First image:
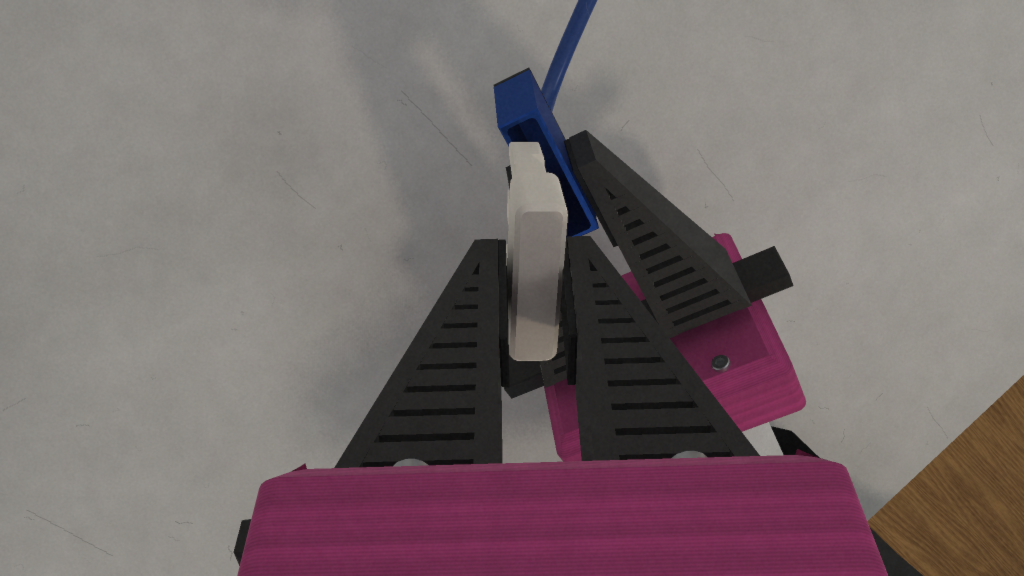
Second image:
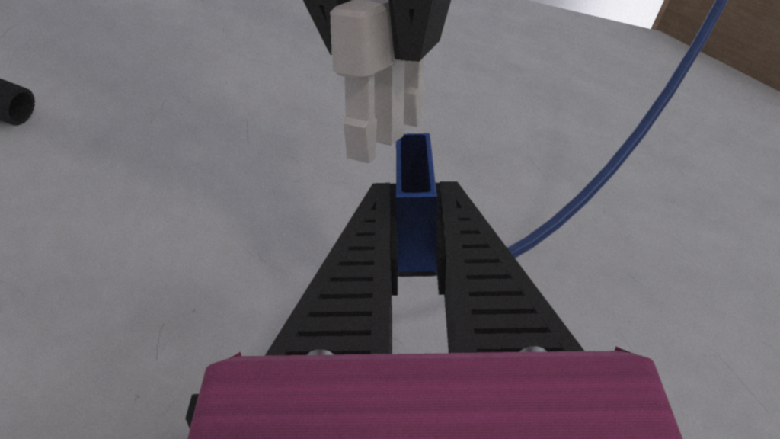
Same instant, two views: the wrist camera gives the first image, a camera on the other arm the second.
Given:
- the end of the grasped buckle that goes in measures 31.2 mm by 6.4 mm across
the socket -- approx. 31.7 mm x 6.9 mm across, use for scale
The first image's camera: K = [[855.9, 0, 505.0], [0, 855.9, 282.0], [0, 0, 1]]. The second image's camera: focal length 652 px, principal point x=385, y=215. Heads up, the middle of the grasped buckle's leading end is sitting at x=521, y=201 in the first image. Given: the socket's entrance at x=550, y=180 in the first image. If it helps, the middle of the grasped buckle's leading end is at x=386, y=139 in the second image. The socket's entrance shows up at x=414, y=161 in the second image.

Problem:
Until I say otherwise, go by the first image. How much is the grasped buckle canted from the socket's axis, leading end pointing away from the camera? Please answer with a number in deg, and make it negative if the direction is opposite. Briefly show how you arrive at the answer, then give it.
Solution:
If it were straight, the grasped buckle would be seen about 31° from end-on
It's seen about 28° from end-on
Its tail end leans 31 - 28 = 3° closer to the camera, so its leading end points farther from the camera
So: 3
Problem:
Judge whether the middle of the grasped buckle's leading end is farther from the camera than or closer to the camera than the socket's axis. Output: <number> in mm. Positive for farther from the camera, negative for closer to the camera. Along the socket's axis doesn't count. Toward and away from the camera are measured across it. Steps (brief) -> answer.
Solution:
The first image: leading end at x=521, y=201, socket at x=550, y=180
The second image: leading end at x=386, y=139, socket at x=414, y=161
Let g be the gap along the axis, d the offset away from the first image's camera, and s the offset to the right in the first image
s ≈ -7.1 mm
In the first image it looks 3.1 mm out along the axis: 0.49 g + 0.87 d + 0.03 s = 3.1
In the second image it looks 5.5 mm out along the axis: 0.89 g - 0.44 d - 0.12 s = 5.5
Solving: g = 5.6 mm, d = 0.7 mm
So: 0.7
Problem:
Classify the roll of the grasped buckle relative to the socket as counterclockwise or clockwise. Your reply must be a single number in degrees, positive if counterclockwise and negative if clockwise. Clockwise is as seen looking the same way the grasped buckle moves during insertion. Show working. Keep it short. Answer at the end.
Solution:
Across its leading end, its midline runs from x=507, y=201 to x=536, y=200
Matched to the socket, that would run from x=508, y=207 to x=534, y=194
So it's rolled about 28° clockwise
So: -28
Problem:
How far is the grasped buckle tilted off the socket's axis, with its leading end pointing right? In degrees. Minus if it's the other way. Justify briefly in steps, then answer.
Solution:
Leading end at x=521, y=201
30 mm back along its center line: x=535, y=274
If it were straight, that would be at x=532, y=280
The difference has a component of 3.7 px right
At about 5.23 px/mm, that's 3.7 / 5.23 = 0.7 mm
Its tail end leans asin(0.7 / 30) = 1° that way, so its leading end points left
So: -1
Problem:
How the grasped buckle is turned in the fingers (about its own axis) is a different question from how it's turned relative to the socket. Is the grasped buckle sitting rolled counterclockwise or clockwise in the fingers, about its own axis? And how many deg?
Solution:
4 degrees clockwise
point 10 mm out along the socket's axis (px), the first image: x=555, y=203
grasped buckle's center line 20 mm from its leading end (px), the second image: x=386, y=61
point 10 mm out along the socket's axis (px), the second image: x=414, y=124
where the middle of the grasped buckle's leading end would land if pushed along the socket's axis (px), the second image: x=386, y=159
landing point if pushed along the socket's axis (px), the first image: x=519, y=188
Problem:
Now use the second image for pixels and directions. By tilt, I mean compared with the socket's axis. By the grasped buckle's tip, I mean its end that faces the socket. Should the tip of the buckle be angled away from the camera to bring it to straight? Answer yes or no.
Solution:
yes
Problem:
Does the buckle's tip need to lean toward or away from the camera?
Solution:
It needs to lean away from the camera.
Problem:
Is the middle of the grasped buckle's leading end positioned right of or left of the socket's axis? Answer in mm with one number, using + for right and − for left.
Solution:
-7.0
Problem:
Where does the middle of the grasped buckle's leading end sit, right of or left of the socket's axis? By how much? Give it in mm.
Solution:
7.0 mm left
